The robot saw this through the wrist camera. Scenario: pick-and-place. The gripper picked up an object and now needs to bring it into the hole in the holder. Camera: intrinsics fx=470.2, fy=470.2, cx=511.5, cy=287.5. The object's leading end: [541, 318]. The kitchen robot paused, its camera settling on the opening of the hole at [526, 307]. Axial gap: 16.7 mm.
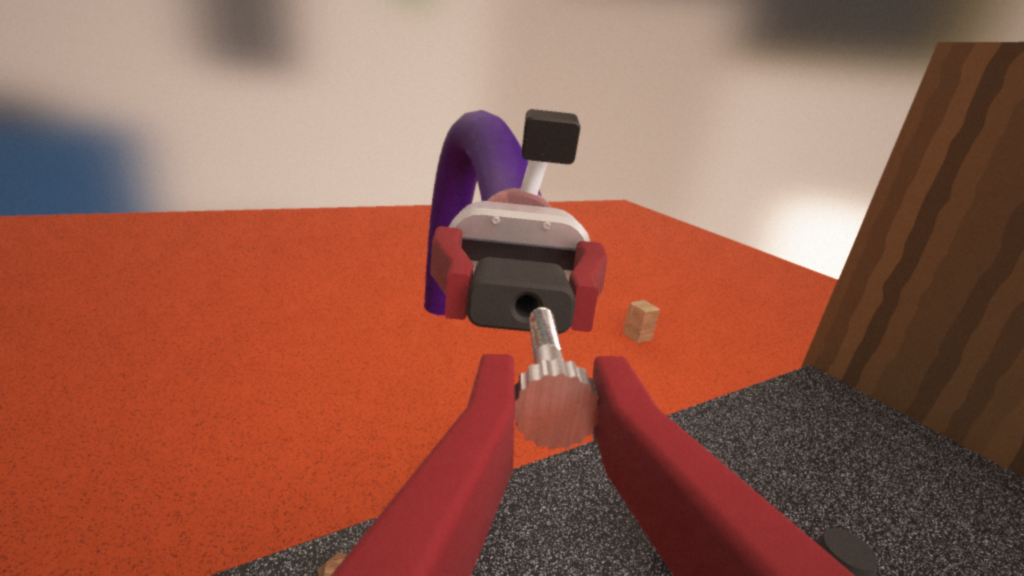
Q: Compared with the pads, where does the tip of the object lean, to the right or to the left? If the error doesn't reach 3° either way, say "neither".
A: neither
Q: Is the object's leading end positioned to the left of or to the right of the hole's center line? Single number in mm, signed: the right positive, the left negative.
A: 5
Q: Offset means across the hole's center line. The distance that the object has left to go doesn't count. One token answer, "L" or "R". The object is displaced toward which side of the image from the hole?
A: R
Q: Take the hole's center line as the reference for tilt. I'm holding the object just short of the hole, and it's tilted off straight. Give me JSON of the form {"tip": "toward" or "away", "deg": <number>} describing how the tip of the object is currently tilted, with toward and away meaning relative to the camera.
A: {"tip": "toward", "deg": 3}
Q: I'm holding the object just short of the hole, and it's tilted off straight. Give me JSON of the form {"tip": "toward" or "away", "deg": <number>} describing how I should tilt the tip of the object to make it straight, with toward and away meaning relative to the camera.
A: {"tip": "away", "deg": 3}
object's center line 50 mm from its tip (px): [551, 382]
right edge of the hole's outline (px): [538, 305]
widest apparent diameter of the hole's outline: 24 px
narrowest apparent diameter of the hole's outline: 23 px
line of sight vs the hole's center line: 18°
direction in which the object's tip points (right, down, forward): [0.00, -0.32, 0.95]
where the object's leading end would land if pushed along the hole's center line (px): [539, 305]
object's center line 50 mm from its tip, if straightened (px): [551, 373]
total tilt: 3°
